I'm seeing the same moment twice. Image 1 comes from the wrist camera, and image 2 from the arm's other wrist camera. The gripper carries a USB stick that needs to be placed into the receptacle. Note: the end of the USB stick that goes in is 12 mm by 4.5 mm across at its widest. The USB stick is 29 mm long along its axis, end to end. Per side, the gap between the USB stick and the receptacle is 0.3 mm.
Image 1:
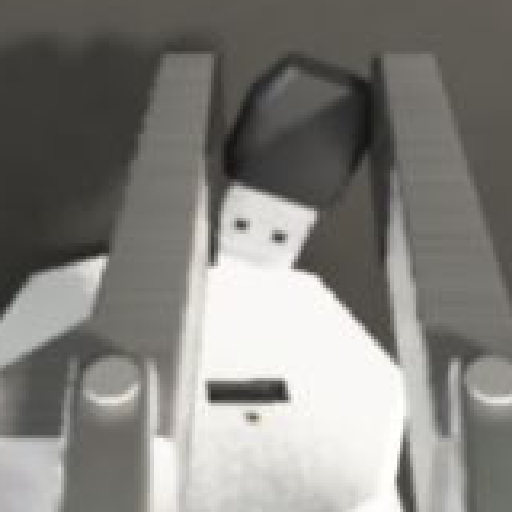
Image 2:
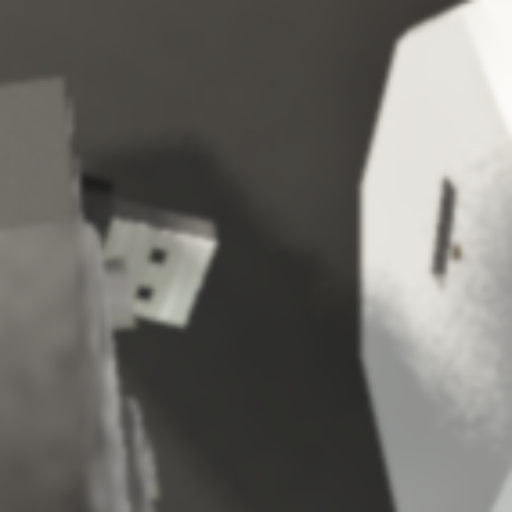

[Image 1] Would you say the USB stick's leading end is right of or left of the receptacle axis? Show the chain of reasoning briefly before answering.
Tip at (244,254), receptacle at (247,391)
Gap along the axis ≈ 27.8 mm
Pushed straight in, it lands at (218,404)
Its miss has a component of 26.6 px left
Scale that way ≈ 6.76 px/mm
Offset = 26.6 / 6.76 = 3.9 mm
Final answer: left
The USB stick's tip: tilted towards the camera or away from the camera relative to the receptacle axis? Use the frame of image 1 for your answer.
towards
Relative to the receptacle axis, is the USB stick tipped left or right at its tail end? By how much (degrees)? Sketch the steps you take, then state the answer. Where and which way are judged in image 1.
Tip at (244,254)
20 mm back along its center line: (301,134)
If it were straight, that would be at (266,130)
The difference has a component of 34.9 px right
At about 7.81 px/mm, that's 34.9 / 7.81 = 4.5 mm
Its tail end leans asin(4.5 / 20) = 13° that way, so its tip points left
Final answer: right, 13 degrees
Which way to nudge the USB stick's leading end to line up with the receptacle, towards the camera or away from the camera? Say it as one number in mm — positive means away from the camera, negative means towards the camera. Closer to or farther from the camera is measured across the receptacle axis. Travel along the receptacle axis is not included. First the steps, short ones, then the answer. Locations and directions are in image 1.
Image 1: tip at (244,254), receptacle at (247,391)
Image 2: tip at (199,275), receptacle at (443,233)
Let g be the gap along the axis, d the offset away from image 1's camera, and s the offset to the right in image 1
s ≈ -3.9 mm
In image 1 it looks 17.2 mm out along the axis: 0.71 g + 0.7 d + 0.01 s = 17.2
In image 2 it looks 26.4 mm out along the axis: 0.95 g + 0.23 d - 0.19 s = 26.4
Solving: g = 27.9 mm, d = -3.7 mm
Final answer: 3.7
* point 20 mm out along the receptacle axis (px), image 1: (267,287)
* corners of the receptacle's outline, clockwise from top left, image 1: (204,378), (286,378), (292,403), (207,405)
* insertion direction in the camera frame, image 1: [-0.16, 0.88, 0.45]
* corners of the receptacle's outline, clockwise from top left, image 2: (443,173), (457,190), (443,293), (430,273)
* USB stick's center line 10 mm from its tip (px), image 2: (114,254)
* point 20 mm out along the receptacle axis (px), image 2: (267,229)
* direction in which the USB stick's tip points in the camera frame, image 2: [0.97, 0.24, 0.04]
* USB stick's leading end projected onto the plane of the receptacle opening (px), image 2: (445,280)
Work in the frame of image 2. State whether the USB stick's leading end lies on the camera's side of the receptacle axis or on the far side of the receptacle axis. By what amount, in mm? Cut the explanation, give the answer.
camera's side, 0.2 mm
